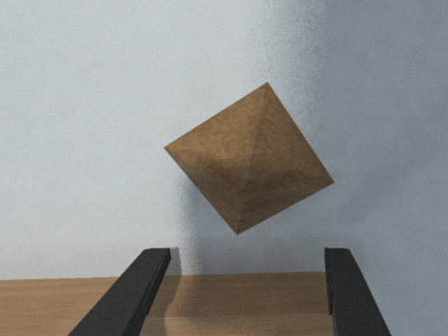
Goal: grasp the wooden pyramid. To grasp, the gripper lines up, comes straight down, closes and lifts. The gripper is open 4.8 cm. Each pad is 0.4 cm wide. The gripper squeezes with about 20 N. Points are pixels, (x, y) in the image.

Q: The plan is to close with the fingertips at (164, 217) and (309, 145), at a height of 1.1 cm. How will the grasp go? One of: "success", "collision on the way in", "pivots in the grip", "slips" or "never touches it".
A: slips
